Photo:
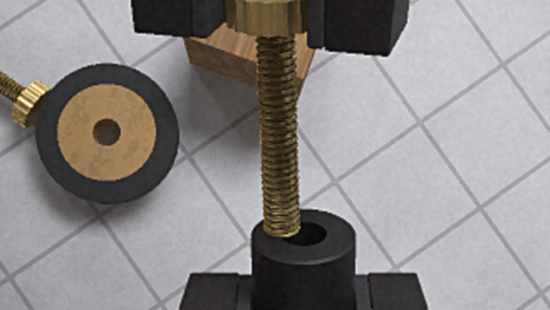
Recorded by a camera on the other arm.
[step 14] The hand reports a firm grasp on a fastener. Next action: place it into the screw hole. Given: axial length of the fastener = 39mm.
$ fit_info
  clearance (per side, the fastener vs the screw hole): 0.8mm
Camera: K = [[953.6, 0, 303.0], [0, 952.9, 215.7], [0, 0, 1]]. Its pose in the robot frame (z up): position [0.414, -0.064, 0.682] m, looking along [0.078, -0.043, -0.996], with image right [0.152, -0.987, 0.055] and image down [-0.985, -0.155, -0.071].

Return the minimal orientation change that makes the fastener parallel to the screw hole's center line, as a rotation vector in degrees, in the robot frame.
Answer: [1, 0, -1]

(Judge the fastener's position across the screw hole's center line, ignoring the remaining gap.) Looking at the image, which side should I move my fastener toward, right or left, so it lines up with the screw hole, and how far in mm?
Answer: Right, 3.4 mm

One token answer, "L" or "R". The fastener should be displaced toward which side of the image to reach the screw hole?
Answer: R

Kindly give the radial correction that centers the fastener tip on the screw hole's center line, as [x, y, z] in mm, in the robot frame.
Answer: [-0.1, -3.5, 1.0]

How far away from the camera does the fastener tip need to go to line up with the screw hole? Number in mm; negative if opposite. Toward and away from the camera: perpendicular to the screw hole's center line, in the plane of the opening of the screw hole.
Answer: -1.1

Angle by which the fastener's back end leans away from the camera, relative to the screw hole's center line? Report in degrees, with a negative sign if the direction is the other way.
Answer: 0

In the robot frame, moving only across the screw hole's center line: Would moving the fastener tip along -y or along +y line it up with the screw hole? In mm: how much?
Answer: -y, 3.5 mm

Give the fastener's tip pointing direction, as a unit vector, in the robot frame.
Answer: [-0.81, -0.17, -0.56]

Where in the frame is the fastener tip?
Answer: (281, 229)

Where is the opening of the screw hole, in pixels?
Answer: (303, 233)

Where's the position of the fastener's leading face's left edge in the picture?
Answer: (263, 229)

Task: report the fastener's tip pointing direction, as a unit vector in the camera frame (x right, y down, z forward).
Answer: [0.02, 0.87, 0.50]

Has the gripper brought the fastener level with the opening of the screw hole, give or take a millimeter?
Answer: yes

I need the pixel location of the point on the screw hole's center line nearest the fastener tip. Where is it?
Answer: (303, 232)

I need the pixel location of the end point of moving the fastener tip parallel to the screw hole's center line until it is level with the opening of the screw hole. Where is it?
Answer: (281, 230)

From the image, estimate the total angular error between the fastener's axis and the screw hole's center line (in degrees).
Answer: 1 deg
